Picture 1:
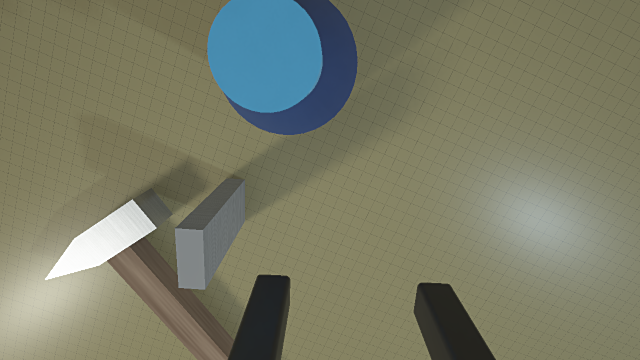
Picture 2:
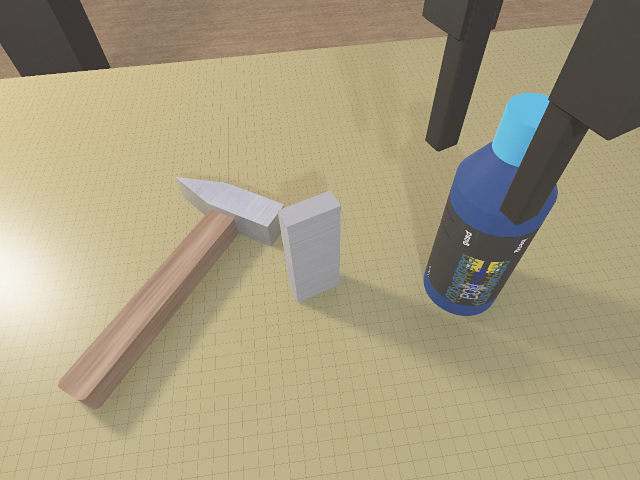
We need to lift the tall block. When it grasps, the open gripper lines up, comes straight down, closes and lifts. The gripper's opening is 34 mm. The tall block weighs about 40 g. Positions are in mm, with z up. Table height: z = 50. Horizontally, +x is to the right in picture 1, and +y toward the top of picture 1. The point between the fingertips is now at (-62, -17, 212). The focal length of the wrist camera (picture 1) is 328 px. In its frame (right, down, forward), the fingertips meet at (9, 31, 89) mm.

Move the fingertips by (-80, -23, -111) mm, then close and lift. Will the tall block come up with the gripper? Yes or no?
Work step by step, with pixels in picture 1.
Open fingertips: (181, 211) and (236, 214)
Their height above the table: 52 mm
Way in: clear.
The fingers overlap it by 38 mm from their tips.
Width at the pads: 14 mm
Once gripped, the pads press on it head-on.
Weight: about 40 g
Center of mass: (217, 224), 10 mm horizontally from the middle of where it's gripped
The pads can hold that.
Answer: Yes

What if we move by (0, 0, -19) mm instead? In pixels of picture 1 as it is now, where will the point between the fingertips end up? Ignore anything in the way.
(348, 258)

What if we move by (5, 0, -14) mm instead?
(364, 266)

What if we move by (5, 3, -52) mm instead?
(354, 210)

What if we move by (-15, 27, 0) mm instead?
(294, 202)
